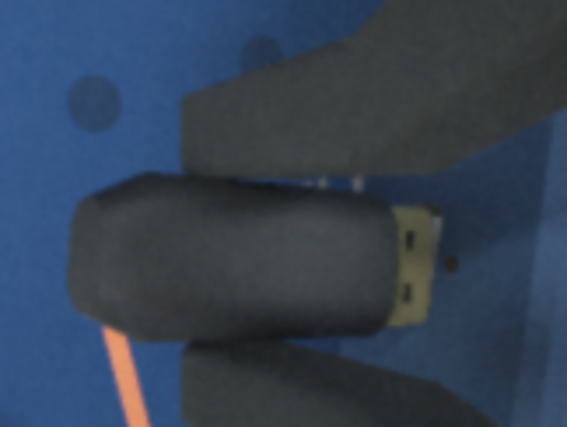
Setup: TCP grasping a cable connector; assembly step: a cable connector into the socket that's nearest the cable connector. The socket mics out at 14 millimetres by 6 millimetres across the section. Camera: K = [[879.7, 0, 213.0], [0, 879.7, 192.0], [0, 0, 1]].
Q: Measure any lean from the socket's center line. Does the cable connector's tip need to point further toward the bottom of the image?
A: Yes
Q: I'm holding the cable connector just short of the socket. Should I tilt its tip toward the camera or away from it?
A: Toward the camera.
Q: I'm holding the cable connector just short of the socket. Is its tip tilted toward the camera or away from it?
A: Away from the camera.
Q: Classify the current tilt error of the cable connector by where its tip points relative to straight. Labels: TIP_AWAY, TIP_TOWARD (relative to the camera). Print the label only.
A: TIP_AWAY
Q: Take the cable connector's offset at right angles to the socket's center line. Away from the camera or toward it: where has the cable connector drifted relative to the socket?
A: Toward it
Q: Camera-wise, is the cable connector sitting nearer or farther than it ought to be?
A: nearer
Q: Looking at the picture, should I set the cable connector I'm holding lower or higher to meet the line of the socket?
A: higher
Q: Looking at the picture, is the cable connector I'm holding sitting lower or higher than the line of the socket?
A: lower
